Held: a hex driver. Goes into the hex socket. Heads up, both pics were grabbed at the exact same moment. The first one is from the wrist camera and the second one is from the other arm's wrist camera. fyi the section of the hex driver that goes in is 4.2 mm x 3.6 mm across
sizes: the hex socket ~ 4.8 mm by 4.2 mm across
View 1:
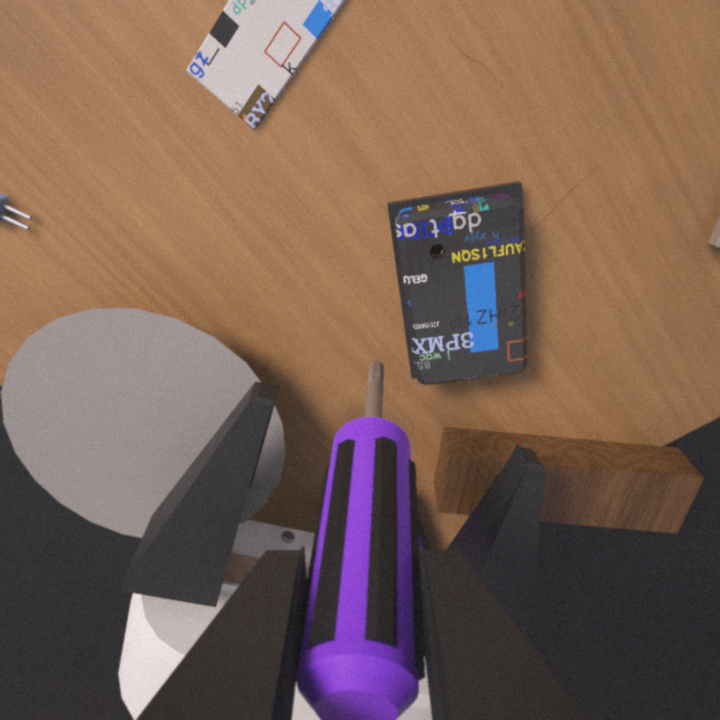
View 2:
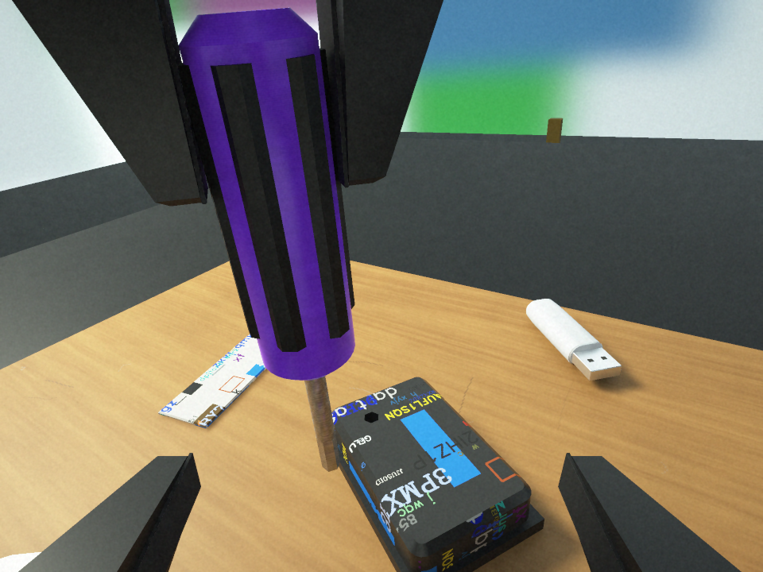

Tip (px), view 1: [376, 365]
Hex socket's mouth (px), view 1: [437, 251]
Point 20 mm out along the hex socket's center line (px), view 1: [445, 273]
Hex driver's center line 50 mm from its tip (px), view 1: [368, 500]
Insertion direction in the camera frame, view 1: [0.03, -0.46, 0.89]
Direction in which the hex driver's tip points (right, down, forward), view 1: [0.06, -0.52, 0.85]
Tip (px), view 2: [331, 464]
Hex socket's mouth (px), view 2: [371, 417]
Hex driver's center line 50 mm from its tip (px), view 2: [294, 274]
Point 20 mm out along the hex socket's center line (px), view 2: [366, 364]
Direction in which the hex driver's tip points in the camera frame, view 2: [0.07, 0.84, 0.53]
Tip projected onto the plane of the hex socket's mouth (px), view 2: [339, 512]
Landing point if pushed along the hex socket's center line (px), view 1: [377, 341]
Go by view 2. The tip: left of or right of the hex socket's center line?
Left
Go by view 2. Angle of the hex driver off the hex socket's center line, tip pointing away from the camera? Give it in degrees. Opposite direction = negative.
4.7
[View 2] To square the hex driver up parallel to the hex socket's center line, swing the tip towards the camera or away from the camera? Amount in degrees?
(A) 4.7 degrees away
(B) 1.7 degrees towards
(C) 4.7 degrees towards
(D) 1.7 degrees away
C
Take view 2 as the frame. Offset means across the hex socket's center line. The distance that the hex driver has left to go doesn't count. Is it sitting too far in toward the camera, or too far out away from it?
Too far in toward the camera
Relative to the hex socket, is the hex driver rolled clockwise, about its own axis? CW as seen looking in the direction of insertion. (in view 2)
Yes
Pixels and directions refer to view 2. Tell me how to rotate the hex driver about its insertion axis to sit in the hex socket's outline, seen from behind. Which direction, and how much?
Counterclockwise, 9.4 degrees
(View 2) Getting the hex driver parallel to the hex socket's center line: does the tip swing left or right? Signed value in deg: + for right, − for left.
-0.7
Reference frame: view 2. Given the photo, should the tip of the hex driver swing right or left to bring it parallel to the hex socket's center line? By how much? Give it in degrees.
Left, 0.7 degrees
